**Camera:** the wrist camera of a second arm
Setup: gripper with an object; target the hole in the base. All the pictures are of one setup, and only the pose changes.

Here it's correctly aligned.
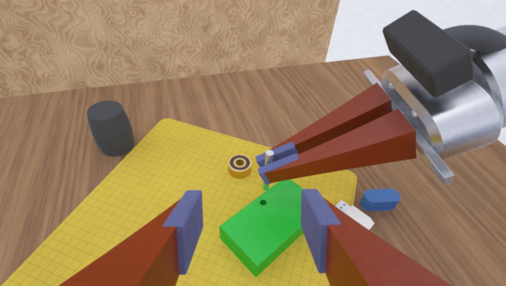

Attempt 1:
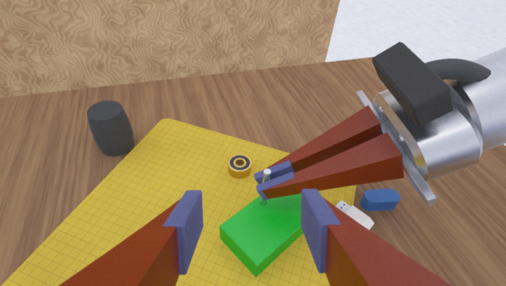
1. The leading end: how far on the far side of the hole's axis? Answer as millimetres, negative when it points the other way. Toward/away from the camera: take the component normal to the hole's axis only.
0.0
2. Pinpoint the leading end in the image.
(263, 202)
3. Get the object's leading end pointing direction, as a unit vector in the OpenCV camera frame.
[-0.05, 0.71, 0.70]

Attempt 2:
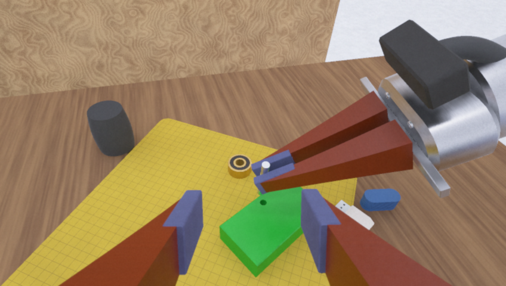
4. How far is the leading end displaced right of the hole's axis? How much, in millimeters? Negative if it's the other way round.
-3.7
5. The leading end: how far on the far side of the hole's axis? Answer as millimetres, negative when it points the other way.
-2.6
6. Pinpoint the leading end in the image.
(260, 192)
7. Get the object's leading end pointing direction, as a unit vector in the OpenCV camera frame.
[-0.07, 0.60, 0.80]
